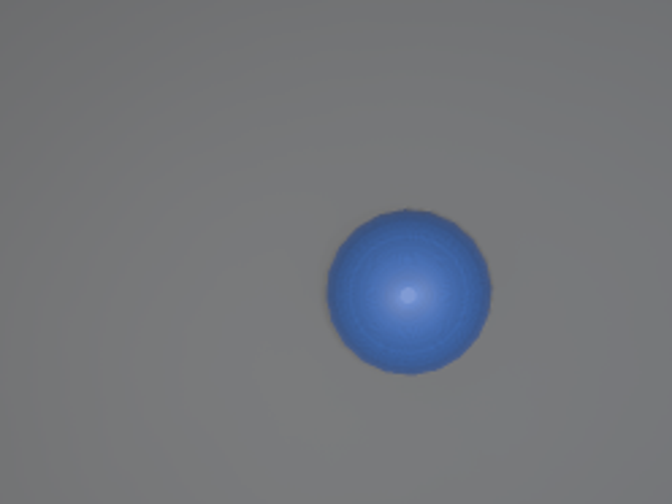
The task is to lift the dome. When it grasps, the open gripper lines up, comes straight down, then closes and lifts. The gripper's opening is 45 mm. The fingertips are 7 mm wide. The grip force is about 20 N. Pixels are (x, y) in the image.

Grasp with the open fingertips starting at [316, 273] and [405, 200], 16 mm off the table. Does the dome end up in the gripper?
No.
